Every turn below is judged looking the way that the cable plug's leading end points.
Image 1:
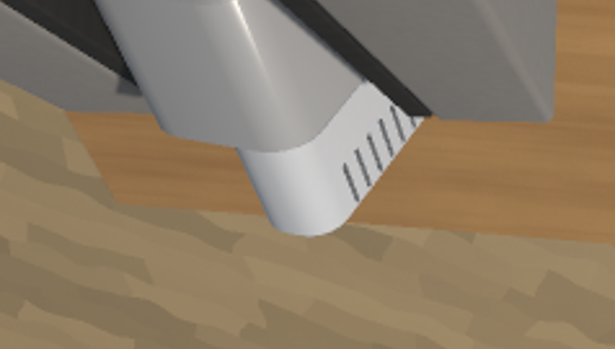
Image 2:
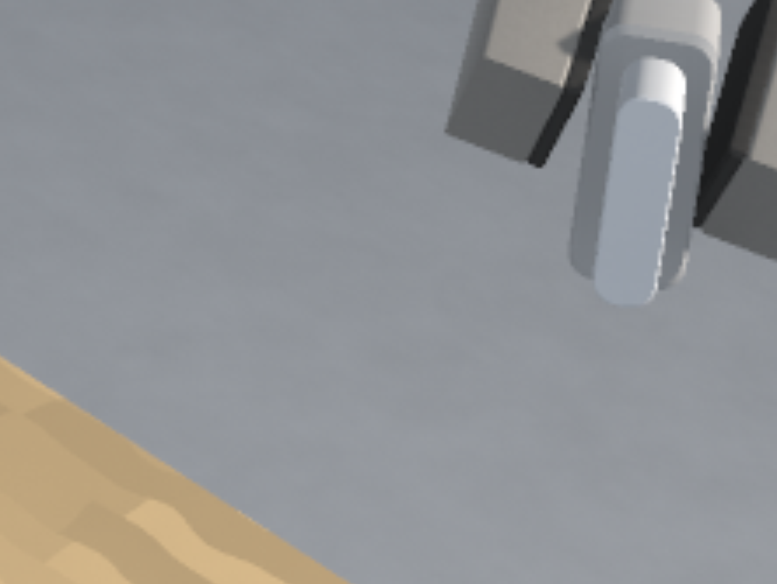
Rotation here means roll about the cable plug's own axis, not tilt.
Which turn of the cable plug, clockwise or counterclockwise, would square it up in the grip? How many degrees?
counterclockwise, 12.9°

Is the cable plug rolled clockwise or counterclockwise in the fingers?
clockwise
